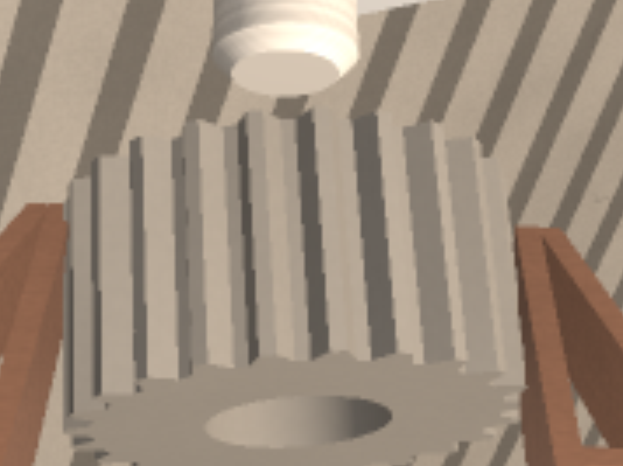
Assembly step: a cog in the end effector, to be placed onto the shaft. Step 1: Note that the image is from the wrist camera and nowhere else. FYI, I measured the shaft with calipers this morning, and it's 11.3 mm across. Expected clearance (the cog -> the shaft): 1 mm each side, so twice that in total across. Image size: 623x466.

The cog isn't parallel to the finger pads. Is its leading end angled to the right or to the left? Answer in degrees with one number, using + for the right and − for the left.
-6

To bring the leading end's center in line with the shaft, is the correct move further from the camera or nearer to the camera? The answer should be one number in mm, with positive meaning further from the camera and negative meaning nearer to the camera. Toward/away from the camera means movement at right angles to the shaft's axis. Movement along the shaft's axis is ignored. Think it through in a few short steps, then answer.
Leading end at (285, 199), shaft at (285, 73)
Gap along the axis ≈ 10.0 mm
Pushed straight on, it lands at (285, 78)
Its miss has a component of 4.8 px further from the camera
Scale that way ≈ 5.55 px/mm
Offset = 4.8 / 5.55 = 0.9 mm
Answer: -0.9

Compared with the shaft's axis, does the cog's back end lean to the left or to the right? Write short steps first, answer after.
Leading end at (285, 199)
10 mm back along its center line: (293, 327)
If it were straight, that would be at (285, 328)
The difference has a component of 7.6 px to the right
At about 13.8 px/mm, that's 7.6 / 13.8 = 0.6 mm
Its back end leans asin(0.6 / 10) = 3° that way, so its leading end points to the left
Answer: Right
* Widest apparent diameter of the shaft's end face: 108 px
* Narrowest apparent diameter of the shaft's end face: 46 px
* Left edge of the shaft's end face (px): (231, 73)
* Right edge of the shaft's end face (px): (339, 73)
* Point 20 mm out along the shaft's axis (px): (285, 324)
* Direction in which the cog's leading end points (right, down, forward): [-0.07, -0.88, 0.47]
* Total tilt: 3 degrees
